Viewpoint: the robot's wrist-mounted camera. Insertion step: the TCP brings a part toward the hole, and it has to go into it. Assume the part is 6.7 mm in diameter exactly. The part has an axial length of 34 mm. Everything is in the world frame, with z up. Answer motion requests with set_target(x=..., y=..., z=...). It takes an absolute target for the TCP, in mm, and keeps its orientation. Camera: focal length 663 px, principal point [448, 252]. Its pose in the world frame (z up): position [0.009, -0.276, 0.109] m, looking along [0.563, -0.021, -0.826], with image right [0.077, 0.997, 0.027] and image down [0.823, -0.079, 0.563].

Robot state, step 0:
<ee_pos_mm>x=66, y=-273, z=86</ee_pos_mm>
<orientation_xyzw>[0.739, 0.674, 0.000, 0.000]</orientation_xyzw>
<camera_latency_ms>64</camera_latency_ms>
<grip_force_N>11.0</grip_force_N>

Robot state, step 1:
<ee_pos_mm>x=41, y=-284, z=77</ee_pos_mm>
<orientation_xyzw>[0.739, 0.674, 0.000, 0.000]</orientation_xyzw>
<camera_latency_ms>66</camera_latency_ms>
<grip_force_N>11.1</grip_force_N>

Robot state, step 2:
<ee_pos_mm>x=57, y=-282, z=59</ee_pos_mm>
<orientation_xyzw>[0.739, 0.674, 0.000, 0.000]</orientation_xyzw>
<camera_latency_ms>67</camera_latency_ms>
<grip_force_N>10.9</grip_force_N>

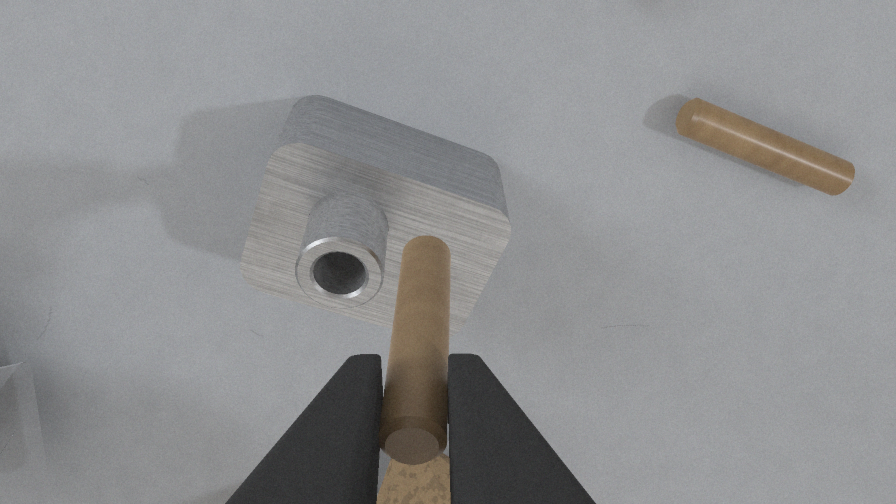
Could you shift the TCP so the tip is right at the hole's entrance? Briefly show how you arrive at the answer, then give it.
Now at x=57, y=-282, z=59
Move by x=3, y=-13, z=-1
x: 57 + 3 = 60
y: -282 - 13 = -295
z: 59 - 1 = 58
Answer: set_target(x=60, y=-295, z=58)

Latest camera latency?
67 ms

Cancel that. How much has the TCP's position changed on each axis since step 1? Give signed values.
x=16, y=2, z=-18
